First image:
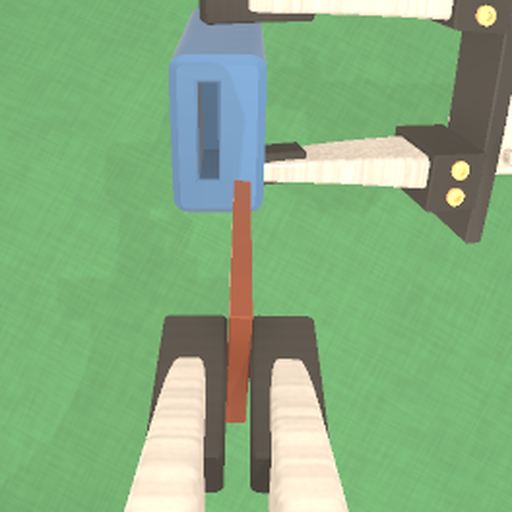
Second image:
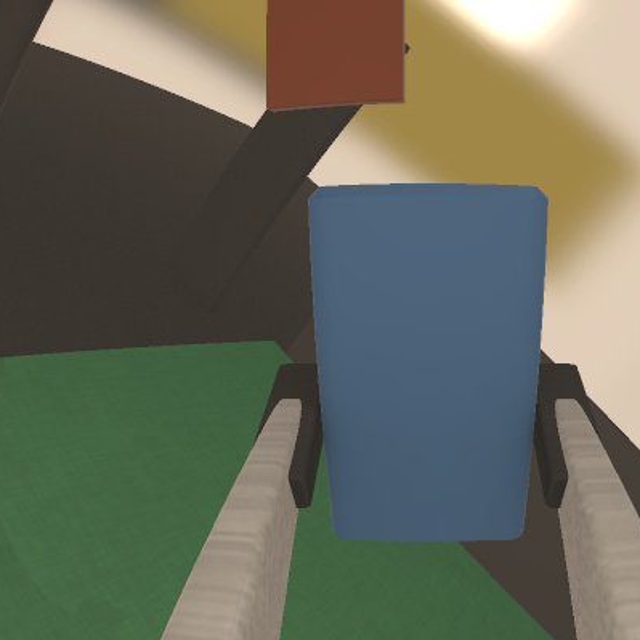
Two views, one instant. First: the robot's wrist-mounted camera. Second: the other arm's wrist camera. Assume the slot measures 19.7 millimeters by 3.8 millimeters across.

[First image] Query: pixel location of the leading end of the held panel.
[240, 227]

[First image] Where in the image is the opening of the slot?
[208, 133]

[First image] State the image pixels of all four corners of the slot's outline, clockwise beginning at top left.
[197, 83], [218, 83], [218, 180], [199, 180]

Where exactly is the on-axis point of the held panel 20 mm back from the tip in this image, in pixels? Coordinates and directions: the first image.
[239, 289]

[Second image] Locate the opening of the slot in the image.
[437, 183]

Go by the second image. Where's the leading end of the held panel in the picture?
[335, 105]

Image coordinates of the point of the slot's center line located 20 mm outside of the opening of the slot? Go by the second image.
[437, 53]

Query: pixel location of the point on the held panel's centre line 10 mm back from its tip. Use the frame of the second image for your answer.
[335, 37]

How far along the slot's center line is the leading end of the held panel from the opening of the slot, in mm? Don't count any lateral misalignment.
11 mm

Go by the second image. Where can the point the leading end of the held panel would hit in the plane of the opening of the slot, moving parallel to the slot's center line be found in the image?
[336, 185]

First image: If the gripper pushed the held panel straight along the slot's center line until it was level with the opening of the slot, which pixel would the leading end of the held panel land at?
[240, 199]

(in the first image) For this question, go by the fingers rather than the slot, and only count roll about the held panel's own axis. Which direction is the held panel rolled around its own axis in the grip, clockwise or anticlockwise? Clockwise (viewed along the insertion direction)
Clockwise

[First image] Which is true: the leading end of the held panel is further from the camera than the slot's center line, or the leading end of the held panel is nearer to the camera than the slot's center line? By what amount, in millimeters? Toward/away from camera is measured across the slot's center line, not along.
Further, 14 mm

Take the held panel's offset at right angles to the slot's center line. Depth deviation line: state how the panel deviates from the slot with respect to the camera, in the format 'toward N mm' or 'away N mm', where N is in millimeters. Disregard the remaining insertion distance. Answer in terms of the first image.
away 14 mm
